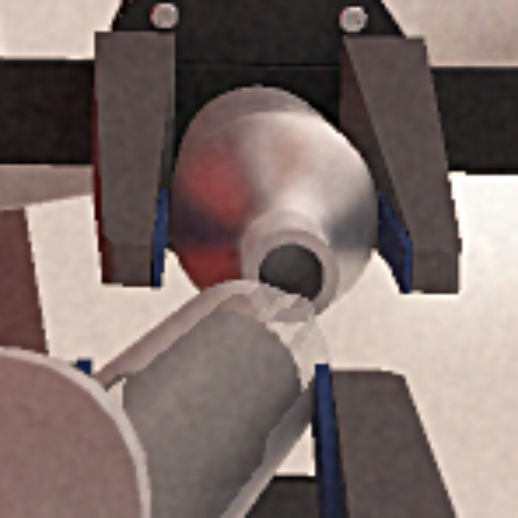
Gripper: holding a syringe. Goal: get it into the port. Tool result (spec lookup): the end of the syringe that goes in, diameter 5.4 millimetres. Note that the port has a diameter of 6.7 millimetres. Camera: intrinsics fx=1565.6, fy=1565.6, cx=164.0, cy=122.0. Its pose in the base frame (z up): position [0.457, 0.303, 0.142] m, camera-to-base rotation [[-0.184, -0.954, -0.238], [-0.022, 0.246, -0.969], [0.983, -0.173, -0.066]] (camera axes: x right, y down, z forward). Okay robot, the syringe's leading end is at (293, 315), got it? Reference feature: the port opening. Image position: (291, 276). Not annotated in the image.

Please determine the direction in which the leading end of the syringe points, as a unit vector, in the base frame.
[-0.17, -0.95, 0.25]
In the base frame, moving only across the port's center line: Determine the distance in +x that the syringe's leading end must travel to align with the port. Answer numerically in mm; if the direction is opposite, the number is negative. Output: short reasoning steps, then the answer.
Move right ≈ 0.3 mm, along [-0.18, 0.01, 0.98]
Move down in the image ≈ -2.1 mm, along [-0.97, 0.18, -0.18]
x: 0.3 × -0.18 + -2.1 × -0.97 = 2.0 mm
So: 2.0
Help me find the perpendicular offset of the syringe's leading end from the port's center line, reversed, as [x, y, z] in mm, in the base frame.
[2.0, -0.4, 0.6]
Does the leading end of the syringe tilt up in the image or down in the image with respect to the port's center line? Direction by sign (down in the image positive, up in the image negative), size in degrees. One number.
-3
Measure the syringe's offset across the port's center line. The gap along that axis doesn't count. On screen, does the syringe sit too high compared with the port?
No
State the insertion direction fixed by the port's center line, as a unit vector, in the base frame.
[-0.18, -0.98, -0.03]
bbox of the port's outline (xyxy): [258, 243, 324, 308]
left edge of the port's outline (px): (258, 276)
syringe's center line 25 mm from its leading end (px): (223, 388)
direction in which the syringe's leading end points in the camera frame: [0.30, -0.11, 0.95]
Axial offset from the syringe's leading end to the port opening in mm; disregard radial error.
Unclear from nearly end-on: roughly 1 to 18 mm. A side view would help.
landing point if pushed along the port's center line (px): (288, 297)
